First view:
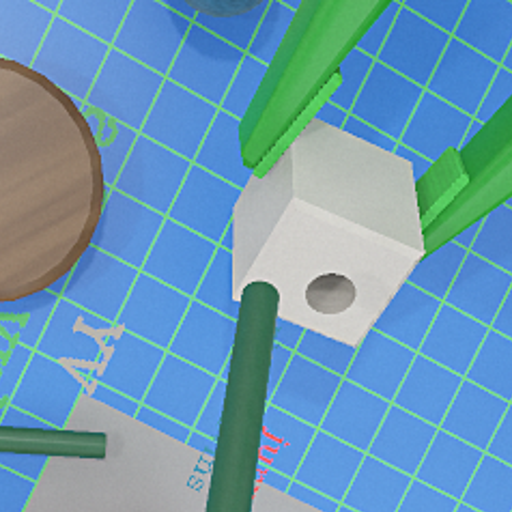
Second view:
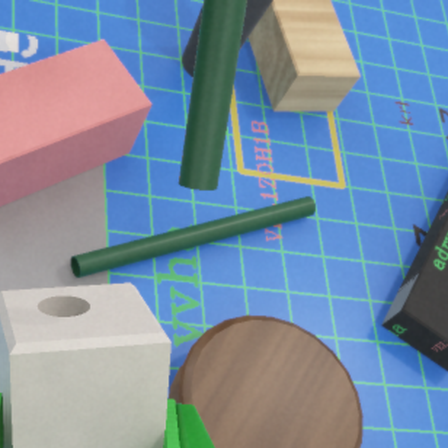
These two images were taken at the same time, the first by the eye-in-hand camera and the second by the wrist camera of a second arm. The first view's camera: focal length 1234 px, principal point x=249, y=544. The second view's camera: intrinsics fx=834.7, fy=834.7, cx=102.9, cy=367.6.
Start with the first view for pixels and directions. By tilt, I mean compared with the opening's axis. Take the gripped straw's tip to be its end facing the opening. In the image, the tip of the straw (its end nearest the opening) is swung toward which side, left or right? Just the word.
right
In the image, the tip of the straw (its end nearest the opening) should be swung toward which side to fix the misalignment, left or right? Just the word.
left
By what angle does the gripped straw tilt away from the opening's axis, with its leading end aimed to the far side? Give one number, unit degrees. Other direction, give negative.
1
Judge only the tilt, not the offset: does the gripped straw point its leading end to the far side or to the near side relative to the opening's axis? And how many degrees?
1 degree to the far side
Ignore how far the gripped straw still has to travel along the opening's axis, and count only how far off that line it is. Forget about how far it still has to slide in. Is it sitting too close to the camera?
Yes
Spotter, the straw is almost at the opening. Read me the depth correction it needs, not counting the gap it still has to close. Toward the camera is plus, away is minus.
-18.5 mm
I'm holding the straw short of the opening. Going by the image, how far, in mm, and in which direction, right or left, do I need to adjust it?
12.1 mm, right
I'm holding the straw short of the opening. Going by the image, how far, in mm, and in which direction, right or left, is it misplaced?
12.1 mm, left
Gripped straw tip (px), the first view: x=260, y=296
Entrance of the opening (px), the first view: x=330, y=294
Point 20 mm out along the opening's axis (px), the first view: x=335, y=366
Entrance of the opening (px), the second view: x=63, y=306
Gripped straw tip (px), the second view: x=197, y=185
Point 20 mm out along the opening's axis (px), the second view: x=63, y=194
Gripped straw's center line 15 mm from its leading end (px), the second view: x=212, y=86
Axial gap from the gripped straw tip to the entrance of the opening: 23.5 mm
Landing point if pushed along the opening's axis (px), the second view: x=187, y=322
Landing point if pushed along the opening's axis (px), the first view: x=260, y=211
